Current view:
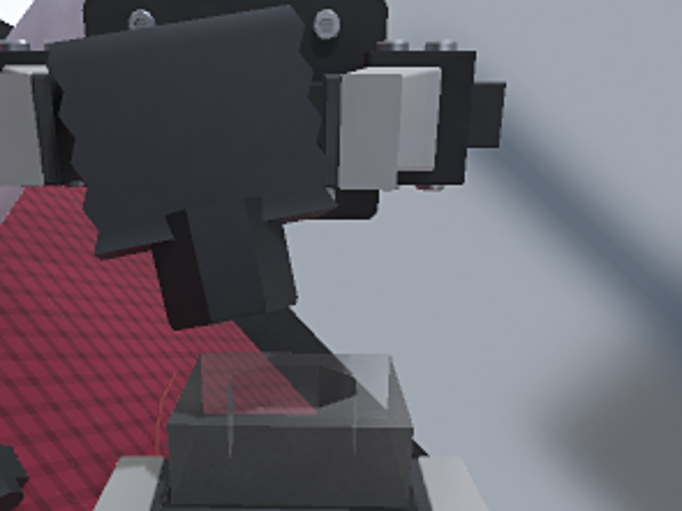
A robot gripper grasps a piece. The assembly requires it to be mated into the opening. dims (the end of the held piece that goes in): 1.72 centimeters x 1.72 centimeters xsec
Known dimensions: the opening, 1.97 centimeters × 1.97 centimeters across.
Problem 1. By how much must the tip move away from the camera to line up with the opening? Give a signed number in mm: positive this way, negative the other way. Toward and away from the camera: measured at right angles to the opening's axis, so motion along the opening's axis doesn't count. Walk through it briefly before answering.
Tip at (233, 317), opening at (292, 384)
Gap along the axis ≈ 13.5 mm
Pushed straight in, it lands at (235, 410)
Its miss has a component of 25.1 px closer to the camera
Scale that way ≈ 2.35 px/mm
Offset = 25.1 / 2.35 = 10.7 mm
=> 10.7
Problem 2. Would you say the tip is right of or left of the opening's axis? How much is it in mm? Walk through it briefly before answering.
Tip at (233, 317), opening at (292, 384)
Gap along the axis ≈ 13.5 mm
Pushed straight in, it lands at (235, 410)
Its miss has a component of 57.3 px left
Scale that way ≈ 6.72 px/mm
Offset = 57.3 / 6.72 = 8.5 mm
=> left, 8.5 mm
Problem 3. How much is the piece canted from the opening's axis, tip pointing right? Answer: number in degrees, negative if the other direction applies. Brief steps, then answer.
Tip at (233, 317)
30 mm back along its center line: (182, 85)
If it were straight, that would be at (226, 72)
The difference has a component of 48.3 px left
At about 8.11 px/mm, that's 48.3 / 8.11 = 6.0 mm
Its rear end leans asin(6.0 / 30) = 12° that way, so its tip points right
=> 12
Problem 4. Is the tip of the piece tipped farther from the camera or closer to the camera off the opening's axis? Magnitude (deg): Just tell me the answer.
closer, 12 degrees
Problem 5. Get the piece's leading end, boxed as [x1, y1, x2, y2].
[173, 304, 294, 330]
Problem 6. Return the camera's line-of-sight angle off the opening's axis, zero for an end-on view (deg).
70 degrees
